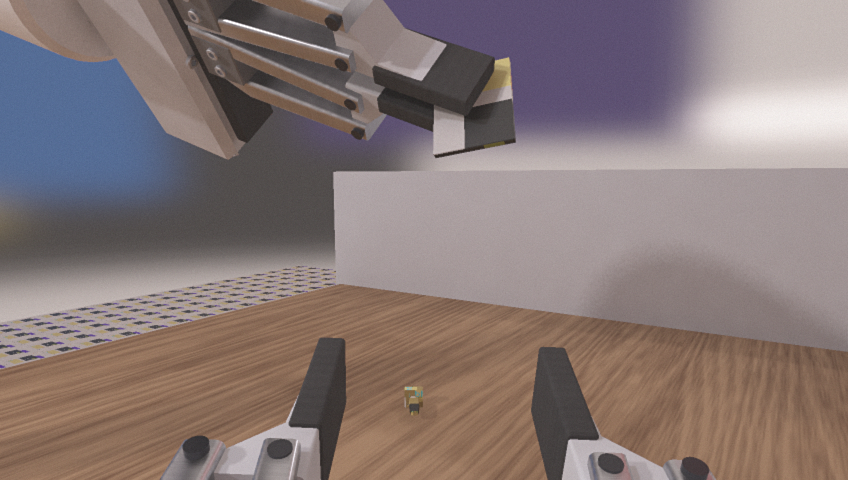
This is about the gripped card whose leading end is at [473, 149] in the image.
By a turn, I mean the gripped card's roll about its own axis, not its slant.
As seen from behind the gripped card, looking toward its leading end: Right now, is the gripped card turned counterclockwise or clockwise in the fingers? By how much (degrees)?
clockwise, 17°

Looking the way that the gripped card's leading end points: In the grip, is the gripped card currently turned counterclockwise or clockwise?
clockwise

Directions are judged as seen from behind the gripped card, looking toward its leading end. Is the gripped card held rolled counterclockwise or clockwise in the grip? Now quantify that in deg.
clockwise, 17°
